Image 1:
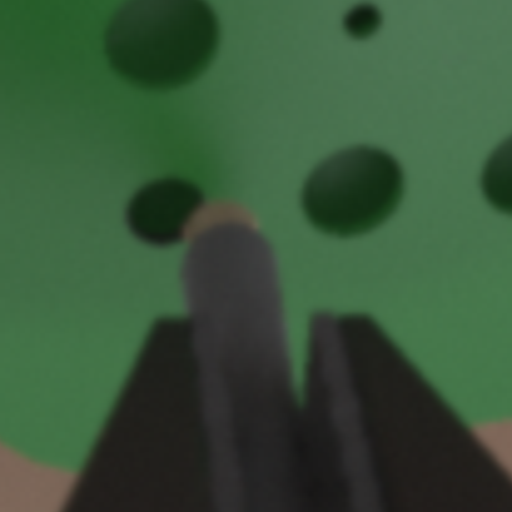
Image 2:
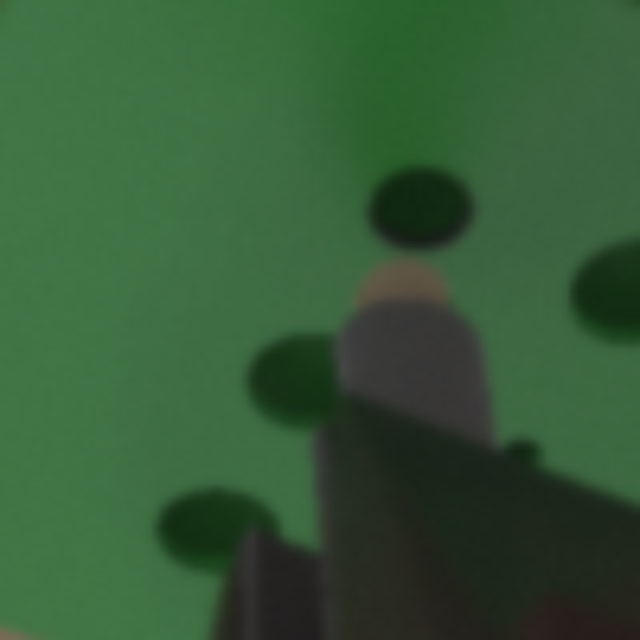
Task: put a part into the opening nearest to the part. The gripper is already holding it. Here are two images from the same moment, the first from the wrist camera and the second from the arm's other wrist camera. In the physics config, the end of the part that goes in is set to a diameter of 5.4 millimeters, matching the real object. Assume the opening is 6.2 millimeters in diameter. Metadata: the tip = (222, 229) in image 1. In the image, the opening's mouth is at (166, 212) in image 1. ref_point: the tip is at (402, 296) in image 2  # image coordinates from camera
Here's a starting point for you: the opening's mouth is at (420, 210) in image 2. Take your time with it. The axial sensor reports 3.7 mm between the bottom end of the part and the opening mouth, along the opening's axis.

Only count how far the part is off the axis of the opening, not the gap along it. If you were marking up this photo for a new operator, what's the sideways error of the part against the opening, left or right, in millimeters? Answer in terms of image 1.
Right, 4 mm
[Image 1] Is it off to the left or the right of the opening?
right
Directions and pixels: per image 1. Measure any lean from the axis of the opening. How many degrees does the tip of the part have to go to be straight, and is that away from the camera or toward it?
2°, toward the camera
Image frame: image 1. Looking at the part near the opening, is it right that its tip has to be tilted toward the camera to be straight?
Yes
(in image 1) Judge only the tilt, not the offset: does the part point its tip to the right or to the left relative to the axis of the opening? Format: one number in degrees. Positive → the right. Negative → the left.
6
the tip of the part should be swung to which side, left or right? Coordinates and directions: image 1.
left
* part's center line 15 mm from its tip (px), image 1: (241, 351)
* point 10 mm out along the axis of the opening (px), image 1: (189, 287)
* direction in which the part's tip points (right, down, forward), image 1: [0.00, -0.48, 0.88]
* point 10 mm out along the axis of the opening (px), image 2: (428, 318)
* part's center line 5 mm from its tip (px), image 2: (410, 345)
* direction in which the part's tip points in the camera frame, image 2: [0.00, -0.48, 0.88]
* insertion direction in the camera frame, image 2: [0.05, -0.56, 0.83]
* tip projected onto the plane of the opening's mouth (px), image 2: (399, 257)
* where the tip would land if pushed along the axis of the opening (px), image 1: (212, 203)
